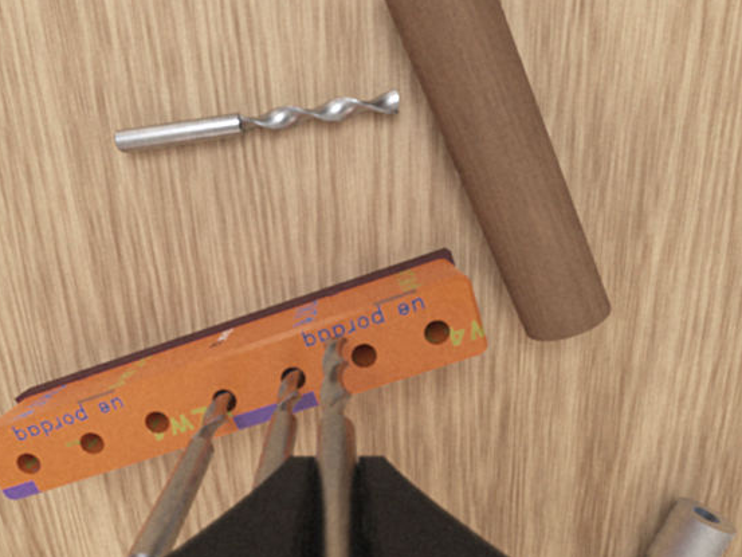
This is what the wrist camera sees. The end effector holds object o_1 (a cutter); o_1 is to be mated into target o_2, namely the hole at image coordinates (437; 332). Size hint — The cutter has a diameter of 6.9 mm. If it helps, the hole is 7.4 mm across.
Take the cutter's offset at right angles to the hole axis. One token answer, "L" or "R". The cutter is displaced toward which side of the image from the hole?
L
